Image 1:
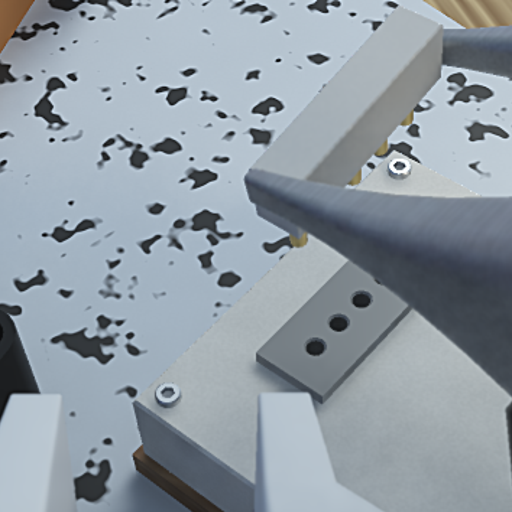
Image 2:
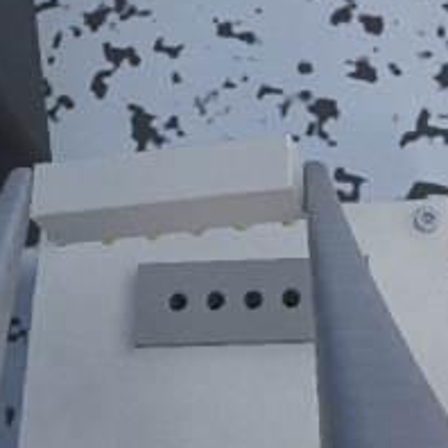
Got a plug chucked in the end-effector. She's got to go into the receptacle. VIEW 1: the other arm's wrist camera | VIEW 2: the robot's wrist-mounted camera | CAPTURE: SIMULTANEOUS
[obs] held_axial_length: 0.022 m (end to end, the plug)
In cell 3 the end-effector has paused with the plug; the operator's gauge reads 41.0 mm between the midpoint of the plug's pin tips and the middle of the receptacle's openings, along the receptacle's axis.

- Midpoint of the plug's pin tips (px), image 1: [353, 178]
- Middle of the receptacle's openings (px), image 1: [361, 299]
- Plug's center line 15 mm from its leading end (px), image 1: [349, 122]
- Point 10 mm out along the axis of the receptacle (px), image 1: [363, 269]
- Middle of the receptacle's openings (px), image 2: [252, 299]
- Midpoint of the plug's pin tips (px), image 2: [197, 227]
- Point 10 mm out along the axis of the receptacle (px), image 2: [247, 283]
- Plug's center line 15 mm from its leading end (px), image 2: [170, 192]
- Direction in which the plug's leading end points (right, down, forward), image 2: [0.23, 0.44, 0.87]
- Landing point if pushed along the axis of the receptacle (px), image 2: [224, 300]
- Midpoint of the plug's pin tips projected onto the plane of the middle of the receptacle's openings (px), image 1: [345, 317]
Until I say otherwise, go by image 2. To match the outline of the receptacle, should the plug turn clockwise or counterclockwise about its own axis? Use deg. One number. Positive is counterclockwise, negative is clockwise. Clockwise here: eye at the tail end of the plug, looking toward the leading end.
-1
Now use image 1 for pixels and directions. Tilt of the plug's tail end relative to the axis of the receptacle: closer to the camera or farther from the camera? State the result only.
Closer
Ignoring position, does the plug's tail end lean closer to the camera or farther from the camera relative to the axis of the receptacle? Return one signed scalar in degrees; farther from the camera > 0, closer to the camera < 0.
-7
